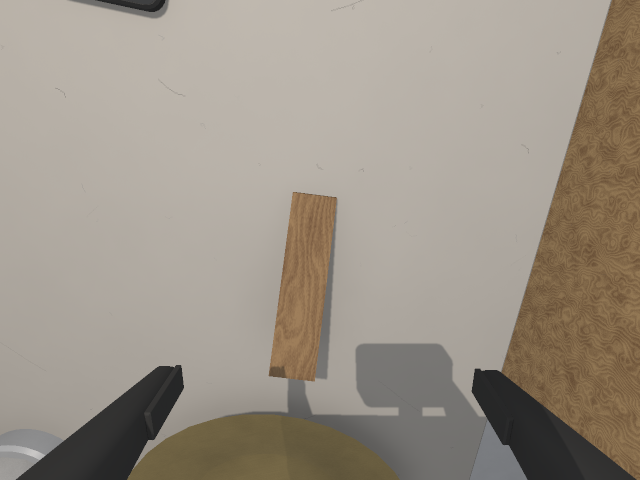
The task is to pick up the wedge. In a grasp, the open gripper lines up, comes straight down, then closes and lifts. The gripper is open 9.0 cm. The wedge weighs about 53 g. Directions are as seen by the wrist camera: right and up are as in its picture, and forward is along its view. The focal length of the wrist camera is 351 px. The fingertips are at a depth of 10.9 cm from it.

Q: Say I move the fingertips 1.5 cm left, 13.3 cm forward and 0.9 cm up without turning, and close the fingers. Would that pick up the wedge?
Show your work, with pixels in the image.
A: Open fingertips: (236, 288) and (366, 290)
Their height above the table: 2.0 cm
Way in: clear.
The fingers overlap it by 0.9 cm from their tips.
Width at the pads: 3.1 cm
Once gripped, the pads press on it about 5° from head-on.
Weight: about 53 g
Center of mass: (301, 302), 1.2 cm horizontally from the middle of where it's gripped
The pads can hold that.
Answer: Yes.

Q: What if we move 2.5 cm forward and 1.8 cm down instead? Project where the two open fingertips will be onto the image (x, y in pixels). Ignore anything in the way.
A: (208, 398) and (443, 401)

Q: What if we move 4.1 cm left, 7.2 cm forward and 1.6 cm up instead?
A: (158, 291) and (332, 293)

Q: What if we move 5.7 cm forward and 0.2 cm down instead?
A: (230, 334) and (419, 336)

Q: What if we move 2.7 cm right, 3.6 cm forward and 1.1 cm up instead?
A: (281, 316) and (500, 318)
